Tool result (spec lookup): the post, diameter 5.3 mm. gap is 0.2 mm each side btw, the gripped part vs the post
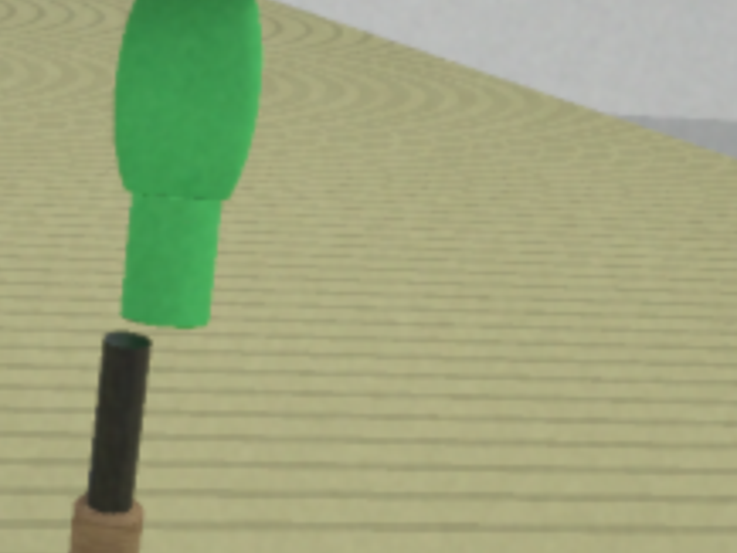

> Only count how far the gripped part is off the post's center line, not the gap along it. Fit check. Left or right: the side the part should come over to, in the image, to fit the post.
Left

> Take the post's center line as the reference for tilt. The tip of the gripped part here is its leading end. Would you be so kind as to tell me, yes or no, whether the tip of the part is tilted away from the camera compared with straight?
No

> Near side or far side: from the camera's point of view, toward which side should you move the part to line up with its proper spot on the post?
Near side
